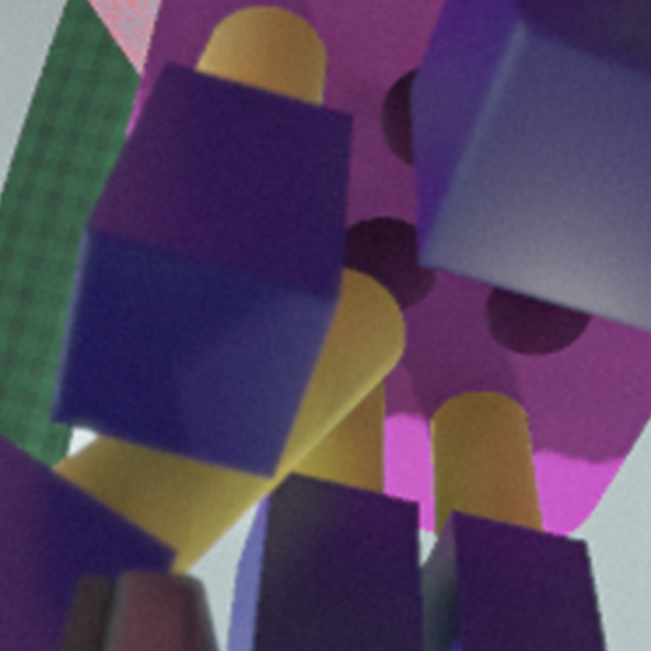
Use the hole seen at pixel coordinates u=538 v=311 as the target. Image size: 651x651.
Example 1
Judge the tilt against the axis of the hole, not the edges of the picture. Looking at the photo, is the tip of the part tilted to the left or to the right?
To the right.
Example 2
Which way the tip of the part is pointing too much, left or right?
It points too much to the right.
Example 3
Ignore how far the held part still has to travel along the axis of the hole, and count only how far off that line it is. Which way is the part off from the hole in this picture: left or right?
left
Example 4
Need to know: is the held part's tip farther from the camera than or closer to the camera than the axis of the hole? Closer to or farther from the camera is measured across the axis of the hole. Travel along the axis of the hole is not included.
closer
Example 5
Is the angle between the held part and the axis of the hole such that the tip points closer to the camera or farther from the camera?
farther
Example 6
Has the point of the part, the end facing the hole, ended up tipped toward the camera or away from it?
Away from it
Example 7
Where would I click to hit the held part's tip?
(350, 326)
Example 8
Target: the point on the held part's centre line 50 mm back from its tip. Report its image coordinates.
(88, 549)
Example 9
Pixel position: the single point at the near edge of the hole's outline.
(537, 265)
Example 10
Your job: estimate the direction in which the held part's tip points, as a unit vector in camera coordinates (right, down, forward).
[0.37, -0.36, 0.85]
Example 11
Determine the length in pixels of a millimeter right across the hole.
7.7
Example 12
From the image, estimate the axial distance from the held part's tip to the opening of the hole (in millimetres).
11.7 mm
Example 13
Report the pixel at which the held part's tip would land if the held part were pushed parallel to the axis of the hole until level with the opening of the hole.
(352, 272)
